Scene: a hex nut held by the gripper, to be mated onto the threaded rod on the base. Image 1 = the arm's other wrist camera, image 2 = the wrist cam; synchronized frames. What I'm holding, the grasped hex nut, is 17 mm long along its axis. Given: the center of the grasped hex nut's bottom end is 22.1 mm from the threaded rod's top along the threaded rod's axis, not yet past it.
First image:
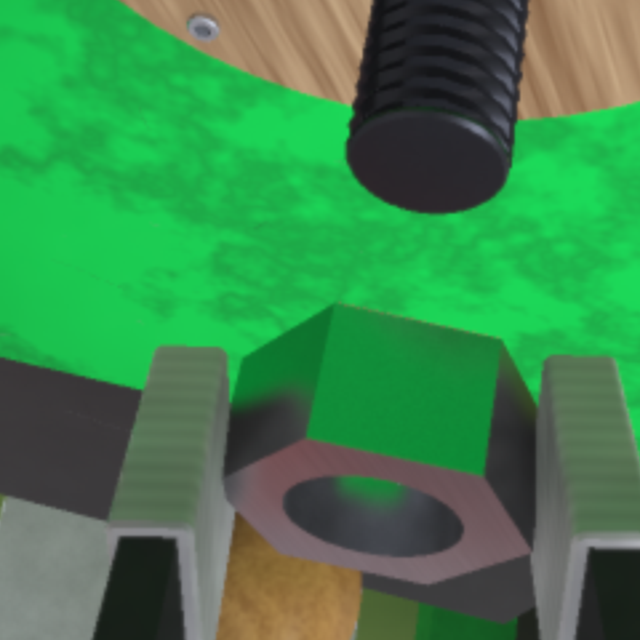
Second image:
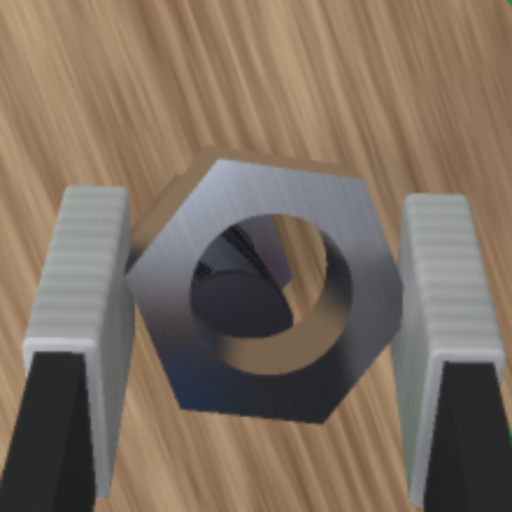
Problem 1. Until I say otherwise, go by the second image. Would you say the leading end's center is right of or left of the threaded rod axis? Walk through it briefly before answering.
Leading end at [253, 267], threaded rod at [233, 329]
Gap along the axis ≈ 22.1 mm
Pushed straight on, it lands at [239, 242]
Its miss has a component of 5.5 px right
Scale that way ≈ 6.25 px/mm
Offset = 5.5 / 6.25 = 0.9 mm
So: Right

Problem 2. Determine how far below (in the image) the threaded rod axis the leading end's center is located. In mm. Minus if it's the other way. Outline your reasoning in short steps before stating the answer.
Leading end at [253, 267], threaded rod at [233, 329]
Gap along the axis ≈ 22.1 mm
Pushed straight on, it lands at [239, 242]
Its miss has a component of 86.4 px up in the image
Scale that way ≈ 6.17 px/mm
Offset = 86.4 / 6.17 = 14.0 mm
So: -14.0

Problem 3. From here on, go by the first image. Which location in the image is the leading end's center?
[395, 388]

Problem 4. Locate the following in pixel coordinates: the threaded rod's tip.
[427, 168]

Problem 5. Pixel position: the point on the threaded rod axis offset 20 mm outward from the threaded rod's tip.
[406, 312]

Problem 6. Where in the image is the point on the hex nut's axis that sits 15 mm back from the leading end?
[375, 502]

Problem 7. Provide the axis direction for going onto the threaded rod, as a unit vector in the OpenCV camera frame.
[0.13, -0.87, 0.47]

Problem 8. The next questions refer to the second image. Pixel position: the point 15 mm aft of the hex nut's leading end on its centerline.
[269, 291]

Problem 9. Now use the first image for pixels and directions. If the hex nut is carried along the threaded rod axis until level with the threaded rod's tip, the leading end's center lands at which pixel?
[417, 236]
